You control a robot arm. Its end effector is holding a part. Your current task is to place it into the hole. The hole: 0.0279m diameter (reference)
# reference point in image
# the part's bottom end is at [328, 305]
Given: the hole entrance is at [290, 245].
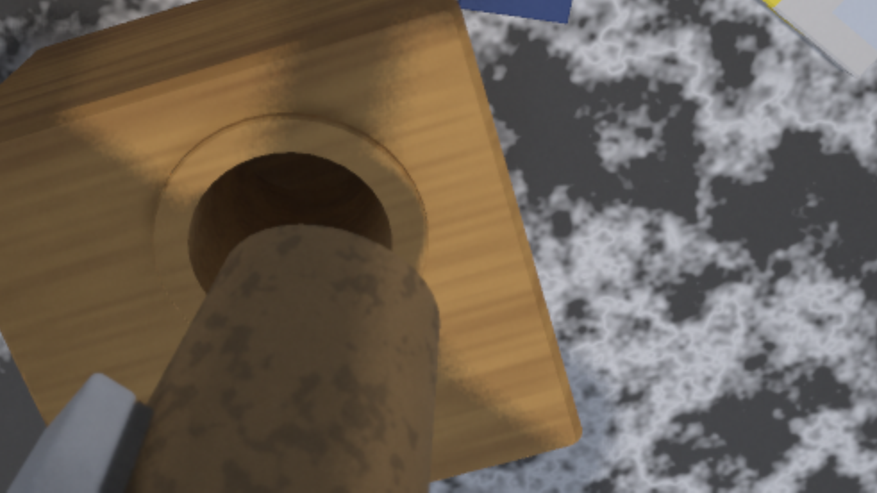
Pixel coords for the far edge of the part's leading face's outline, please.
[328, 373]

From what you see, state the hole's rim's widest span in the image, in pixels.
204

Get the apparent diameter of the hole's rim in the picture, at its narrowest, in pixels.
181

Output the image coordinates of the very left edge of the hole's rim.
[188, 238]

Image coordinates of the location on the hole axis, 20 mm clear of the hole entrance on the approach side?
[279, 337]

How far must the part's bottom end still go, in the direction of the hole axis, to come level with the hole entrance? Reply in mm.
25.1 mm

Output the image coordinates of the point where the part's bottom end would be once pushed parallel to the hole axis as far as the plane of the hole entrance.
[332, 195]

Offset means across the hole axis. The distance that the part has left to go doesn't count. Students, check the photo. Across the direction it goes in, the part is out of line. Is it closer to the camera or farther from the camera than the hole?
Closer

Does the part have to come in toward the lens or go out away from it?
out

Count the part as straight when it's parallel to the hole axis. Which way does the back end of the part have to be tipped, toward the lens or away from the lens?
Toward the lens

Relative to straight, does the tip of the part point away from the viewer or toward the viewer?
toward

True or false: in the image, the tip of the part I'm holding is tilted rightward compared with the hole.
True

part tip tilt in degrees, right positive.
11
